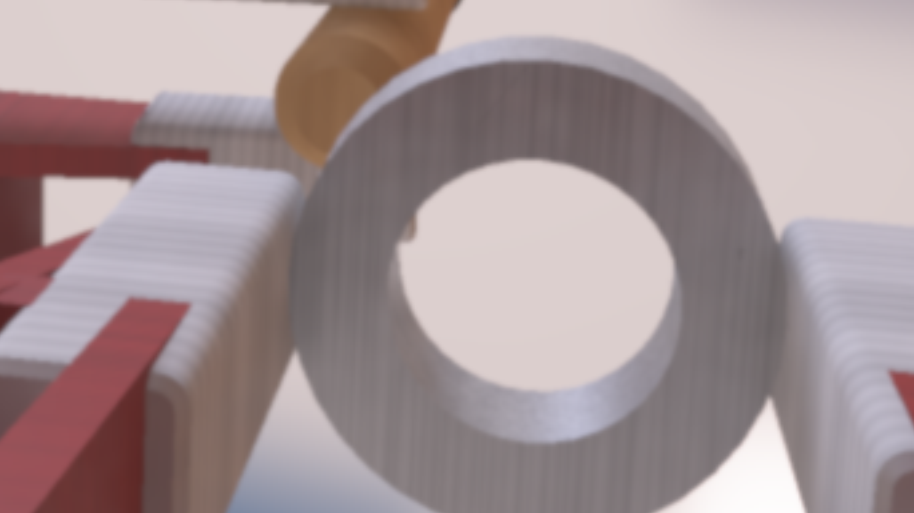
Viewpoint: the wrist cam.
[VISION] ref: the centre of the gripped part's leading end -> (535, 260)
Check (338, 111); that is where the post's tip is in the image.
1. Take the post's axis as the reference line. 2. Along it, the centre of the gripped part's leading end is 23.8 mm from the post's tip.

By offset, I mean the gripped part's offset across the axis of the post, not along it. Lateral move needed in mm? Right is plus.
-15.0 mm
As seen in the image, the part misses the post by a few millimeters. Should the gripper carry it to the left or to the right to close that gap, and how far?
To the left, 15.0 mm
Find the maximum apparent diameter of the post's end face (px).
90 px
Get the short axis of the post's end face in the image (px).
86 px
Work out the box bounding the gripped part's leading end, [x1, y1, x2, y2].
[308, 34, 771, 479]
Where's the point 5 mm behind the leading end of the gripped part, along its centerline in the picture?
(532, 298)
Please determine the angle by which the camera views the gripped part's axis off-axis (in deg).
23°
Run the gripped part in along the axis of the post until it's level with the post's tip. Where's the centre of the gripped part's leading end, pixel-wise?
(542, 131)
